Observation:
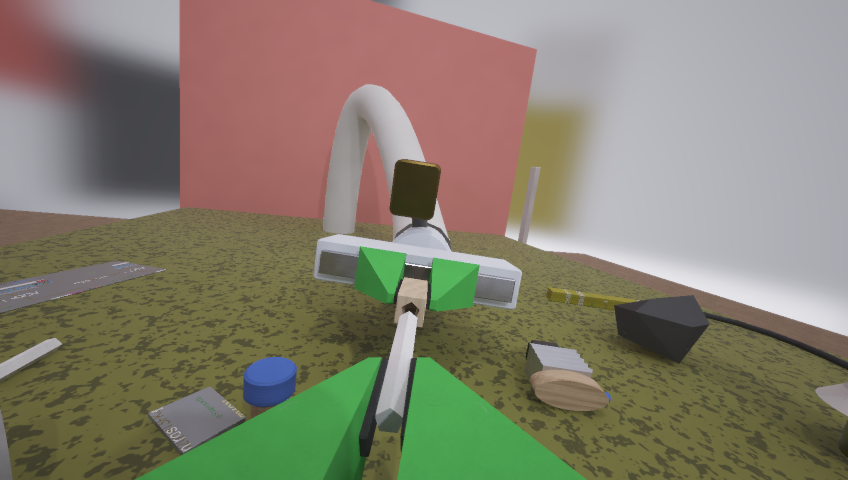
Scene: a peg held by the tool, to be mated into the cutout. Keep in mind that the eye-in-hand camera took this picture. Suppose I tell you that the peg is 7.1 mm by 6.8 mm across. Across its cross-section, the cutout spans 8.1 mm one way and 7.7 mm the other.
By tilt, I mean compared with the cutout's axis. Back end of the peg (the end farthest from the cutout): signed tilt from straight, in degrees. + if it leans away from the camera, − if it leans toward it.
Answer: 7°
